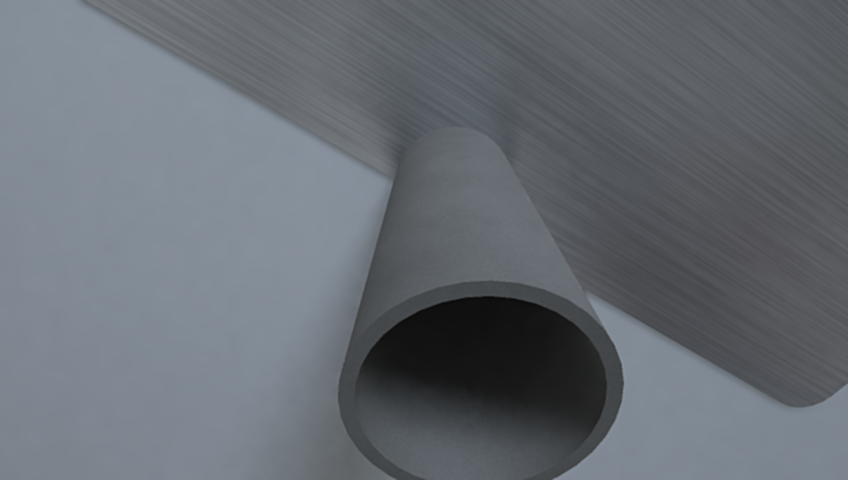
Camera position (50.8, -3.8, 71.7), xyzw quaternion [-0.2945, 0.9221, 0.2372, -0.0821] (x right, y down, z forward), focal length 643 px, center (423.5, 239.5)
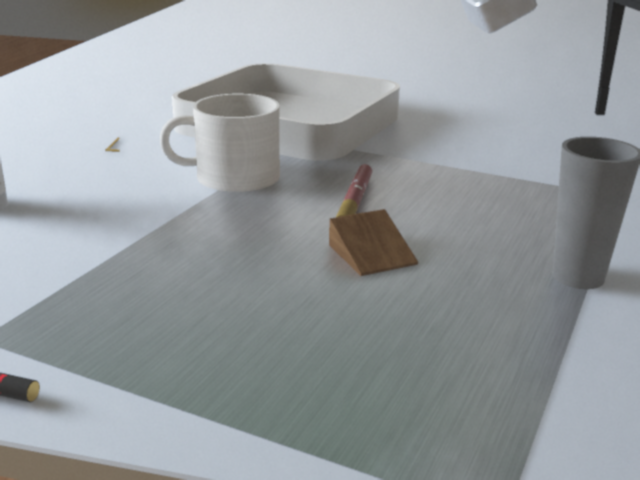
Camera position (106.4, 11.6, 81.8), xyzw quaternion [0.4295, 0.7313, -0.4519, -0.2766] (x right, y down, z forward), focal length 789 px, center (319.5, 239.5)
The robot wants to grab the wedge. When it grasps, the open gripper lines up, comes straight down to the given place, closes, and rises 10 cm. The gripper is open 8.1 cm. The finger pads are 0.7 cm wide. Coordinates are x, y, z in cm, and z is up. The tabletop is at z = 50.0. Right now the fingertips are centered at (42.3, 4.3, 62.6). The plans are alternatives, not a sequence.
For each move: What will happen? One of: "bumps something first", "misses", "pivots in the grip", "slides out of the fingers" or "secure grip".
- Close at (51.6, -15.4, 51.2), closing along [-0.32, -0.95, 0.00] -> slides out of the fingers
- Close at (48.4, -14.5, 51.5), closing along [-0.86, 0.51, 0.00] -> secure grip
